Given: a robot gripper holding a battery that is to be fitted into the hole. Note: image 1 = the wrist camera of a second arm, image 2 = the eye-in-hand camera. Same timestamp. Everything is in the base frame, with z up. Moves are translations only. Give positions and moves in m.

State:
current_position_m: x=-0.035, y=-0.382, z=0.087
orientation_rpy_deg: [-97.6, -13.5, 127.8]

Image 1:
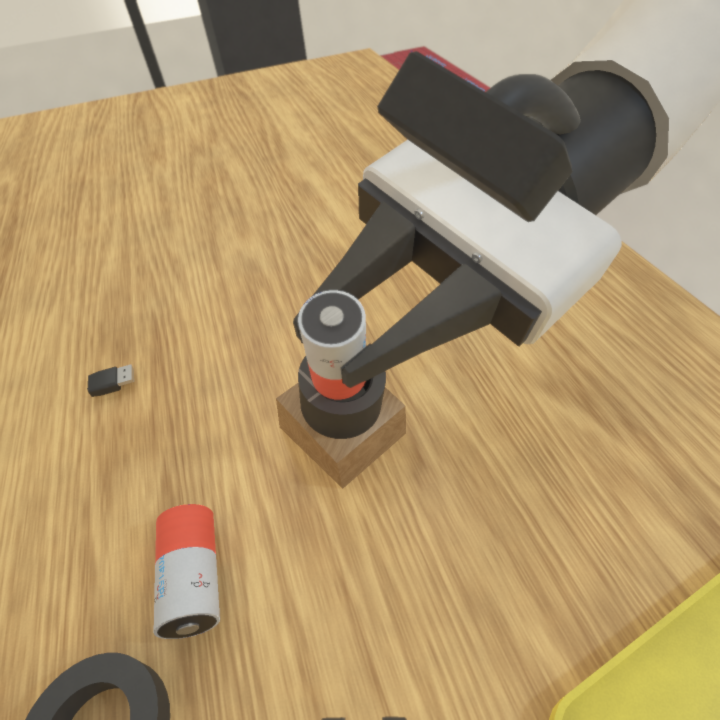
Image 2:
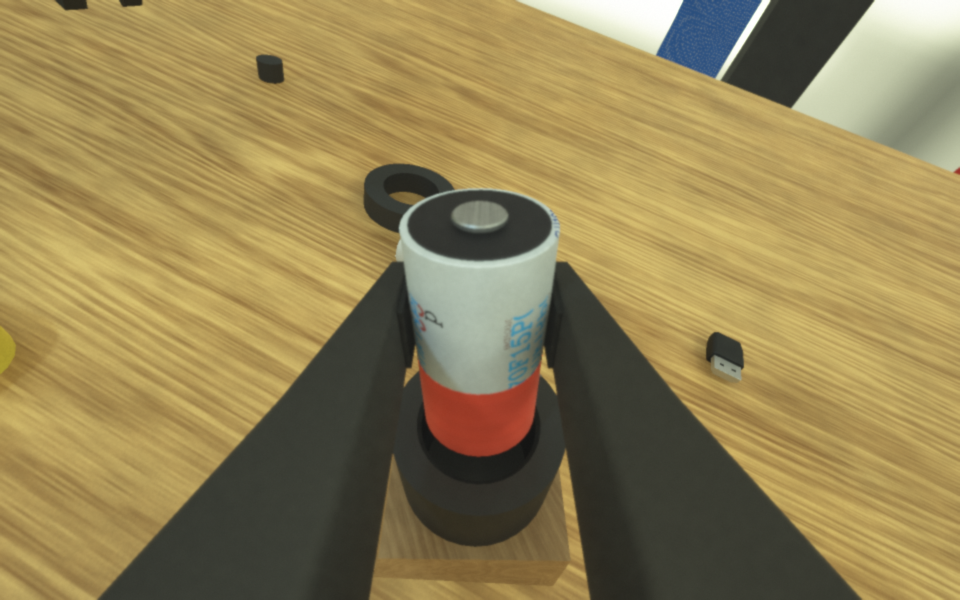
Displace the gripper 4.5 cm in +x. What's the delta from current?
x=0.045, y=0.000, z=0.000
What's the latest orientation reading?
[-97.6, -13.5, 127.8]
